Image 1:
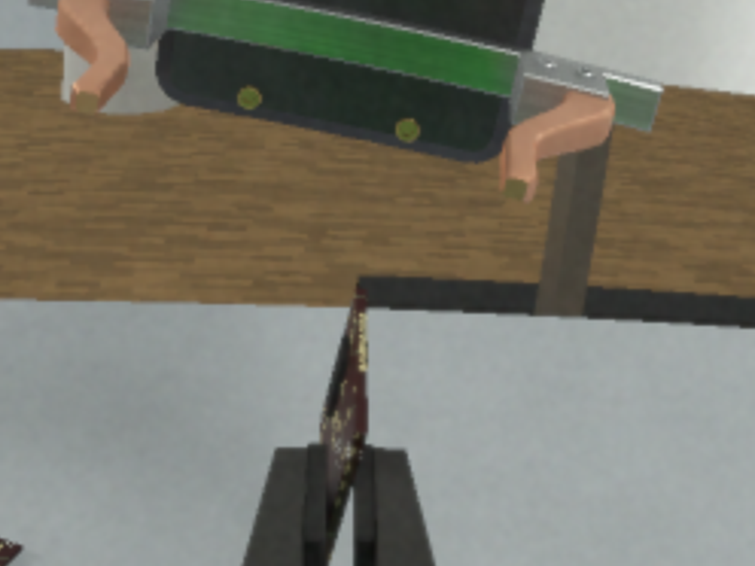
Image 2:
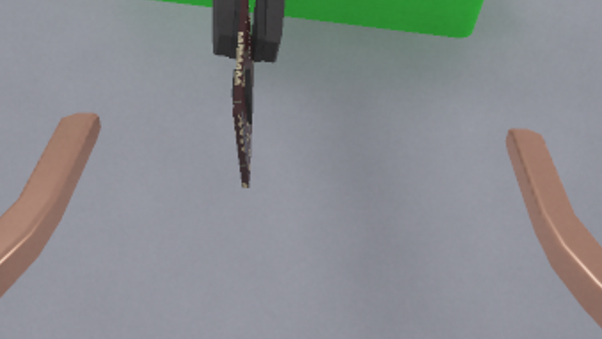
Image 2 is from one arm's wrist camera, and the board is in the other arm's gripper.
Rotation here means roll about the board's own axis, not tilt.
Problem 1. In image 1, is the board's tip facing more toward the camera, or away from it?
away
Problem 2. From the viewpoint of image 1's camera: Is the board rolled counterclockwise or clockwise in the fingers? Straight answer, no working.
clockwise
